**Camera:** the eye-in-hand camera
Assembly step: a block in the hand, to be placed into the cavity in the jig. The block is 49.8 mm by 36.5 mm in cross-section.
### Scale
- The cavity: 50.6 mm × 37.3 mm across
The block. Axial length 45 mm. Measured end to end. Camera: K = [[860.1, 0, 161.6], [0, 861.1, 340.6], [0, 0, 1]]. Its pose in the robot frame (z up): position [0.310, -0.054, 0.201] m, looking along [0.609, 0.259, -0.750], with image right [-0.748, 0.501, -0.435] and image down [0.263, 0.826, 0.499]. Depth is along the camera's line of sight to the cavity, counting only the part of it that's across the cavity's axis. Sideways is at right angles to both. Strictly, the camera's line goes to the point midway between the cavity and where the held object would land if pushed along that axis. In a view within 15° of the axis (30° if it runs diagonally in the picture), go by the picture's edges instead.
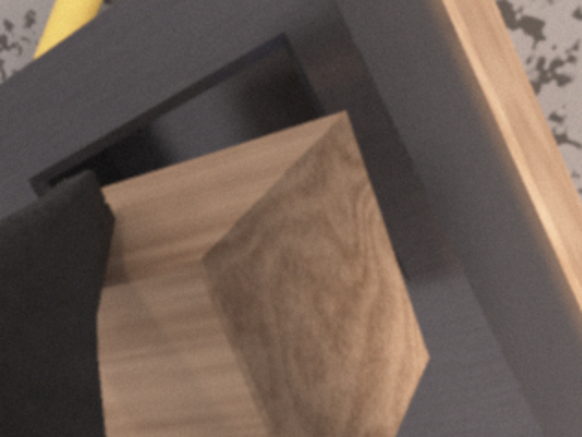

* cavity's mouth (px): (203, 227)
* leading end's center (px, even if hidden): (231, 273)
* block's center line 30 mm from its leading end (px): (137, 379)
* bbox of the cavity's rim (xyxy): [40, 50, 393, 359]
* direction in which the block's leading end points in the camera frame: [0.45, -0.50, 0.74]
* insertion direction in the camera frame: [0.43, -0.50, 0.75]
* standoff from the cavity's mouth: 11.5 mm
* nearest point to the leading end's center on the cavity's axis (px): (173, 257)
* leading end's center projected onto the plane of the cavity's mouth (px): (258, 242)
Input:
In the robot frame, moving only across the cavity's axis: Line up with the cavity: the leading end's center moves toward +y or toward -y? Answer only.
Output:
-y
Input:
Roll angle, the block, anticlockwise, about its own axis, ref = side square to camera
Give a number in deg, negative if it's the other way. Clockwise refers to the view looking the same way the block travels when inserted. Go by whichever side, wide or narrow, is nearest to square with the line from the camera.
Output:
-31
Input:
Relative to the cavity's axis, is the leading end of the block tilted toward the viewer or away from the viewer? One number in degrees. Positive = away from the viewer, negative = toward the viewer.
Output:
-1
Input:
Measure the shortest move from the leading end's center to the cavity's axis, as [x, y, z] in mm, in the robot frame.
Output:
[7.7, -5.9, 0.0]
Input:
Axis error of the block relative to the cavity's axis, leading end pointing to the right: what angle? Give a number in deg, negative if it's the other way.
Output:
1
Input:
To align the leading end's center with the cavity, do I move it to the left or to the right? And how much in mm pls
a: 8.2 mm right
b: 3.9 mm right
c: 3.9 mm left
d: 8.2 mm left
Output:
d
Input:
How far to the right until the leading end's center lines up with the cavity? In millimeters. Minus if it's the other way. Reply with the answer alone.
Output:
-8.2
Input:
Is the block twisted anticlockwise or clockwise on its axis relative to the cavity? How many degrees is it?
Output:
clockwise, 8 degrees
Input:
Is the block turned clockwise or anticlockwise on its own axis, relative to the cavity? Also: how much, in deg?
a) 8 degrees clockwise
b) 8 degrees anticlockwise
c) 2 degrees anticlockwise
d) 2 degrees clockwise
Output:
a
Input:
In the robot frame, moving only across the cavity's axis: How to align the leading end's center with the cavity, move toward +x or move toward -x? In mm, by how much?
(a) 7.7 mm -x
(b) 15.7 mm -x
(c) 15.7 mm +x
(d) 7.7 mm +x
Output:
d
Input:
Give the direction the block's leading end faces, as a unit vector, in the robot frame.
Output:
[-0.01, 0.01, -1.00]
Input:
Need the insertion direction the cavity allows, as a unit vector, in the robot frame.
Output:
[0.00, 0.00, -1.00]
